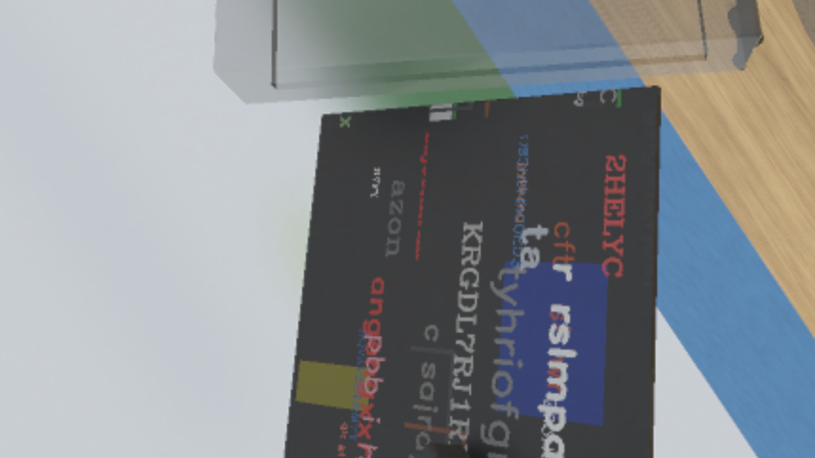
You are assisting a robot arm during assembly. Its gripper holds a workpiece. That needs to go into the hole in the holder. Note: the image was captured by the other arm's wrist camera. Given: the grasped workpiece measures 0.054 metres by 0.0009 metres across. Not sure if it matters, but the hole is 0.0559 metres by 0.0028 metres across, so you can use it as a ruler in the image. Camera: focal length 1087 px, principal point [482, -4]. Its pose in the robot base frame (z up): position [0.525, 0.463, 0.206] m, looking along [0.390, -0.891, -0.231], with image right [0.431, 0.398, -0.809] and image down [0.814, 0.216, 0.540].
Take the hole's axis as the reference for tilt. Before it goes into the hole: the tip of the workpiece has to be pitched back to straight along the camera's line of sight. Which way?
Away from the lens

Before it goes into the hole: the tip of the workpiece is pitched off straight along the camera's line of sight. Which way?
Toward the lens

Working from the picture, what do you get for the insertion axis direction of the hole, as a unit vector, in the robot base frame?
[-0.64, -0.54, -0.54]

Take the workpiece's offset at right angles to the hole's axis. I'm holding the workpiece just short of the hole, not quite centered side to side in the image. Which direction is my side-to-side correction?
Rightward.

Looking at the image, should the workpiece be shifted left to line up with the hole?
No

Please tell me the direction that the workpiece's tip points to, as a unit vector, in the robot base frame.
[-0.64, -0.43, -0.64]

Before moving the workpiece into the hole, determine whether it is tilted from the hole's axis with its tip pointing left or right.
Right

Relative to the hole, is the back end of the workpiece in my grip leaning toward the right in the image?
No

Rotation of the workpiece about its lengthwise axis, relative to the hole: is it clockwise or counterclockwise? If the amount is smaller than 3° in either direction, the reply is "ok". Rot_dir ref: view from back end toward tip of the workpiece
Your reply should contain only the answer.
Counterclockwise

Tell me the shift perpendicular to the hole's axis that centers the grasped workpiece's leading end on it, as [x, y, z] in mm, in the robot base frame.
[1.5, 0.2, -2.0]
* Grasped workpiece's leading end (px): [471, 101]
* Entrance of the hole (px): [488, 72]
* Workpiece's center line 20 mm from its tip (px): [459, 264]
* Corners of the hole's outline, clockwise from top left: [271, 84], [708, 53], [705, 60], [276, 90]
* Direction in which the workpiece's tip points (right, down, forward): [0.07, -0.96, 0.28]
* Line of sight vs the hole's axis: 73°
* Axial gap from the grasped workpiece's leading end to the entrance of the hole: 4 mm
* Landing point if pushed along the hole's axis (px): [470, 71]
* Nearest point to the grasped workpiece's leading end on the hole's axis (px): [490, 102]
